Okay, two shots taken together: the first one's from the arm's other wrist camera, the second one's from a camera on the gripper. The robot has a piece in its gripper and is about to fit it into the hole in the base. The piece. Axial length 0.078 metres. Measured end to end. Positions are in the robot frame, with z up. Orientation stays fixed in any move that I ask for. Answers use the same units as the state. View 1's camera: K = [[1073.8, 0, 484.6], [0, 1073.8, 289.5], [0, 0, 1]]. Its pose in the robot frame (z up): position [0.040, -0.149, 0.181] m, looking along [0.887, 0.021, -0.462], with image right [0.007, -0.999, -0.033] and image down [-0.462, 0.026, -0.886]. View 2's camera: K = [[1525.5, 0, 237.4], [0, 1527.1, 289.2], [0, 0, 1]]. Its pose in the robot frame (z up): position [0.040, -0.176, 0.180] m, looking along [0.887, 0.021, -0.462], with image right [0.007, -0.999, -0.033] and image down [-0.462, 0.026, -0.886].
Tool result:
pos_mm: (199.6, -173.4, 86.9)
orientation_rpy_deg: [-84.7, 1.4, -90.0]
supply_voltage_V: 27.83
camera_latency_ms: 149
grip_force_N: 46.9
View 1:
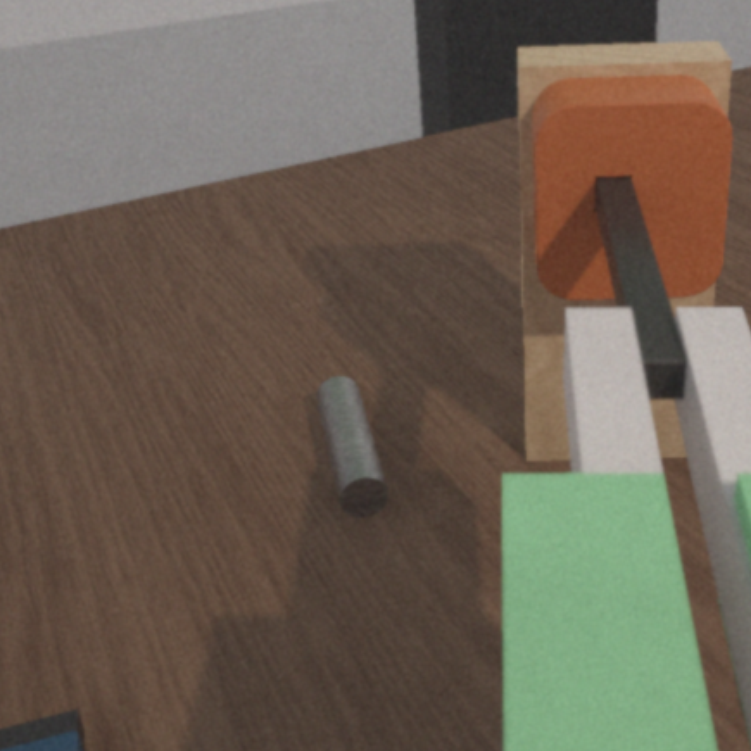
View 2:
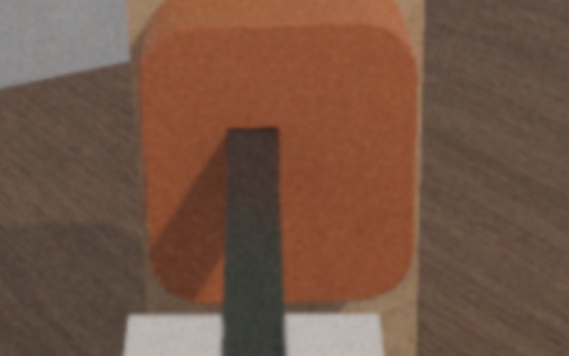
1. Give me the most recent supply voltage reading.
27.83 V
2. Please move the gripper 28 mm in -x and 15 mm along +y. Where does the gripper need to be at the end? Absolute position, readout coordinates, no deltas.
(171.6, -158.4, 86.9)
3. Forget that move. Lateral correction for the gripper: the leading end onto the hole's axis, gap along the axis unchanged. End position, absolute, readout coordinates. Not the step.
(199.6, -173.4, 86.9)
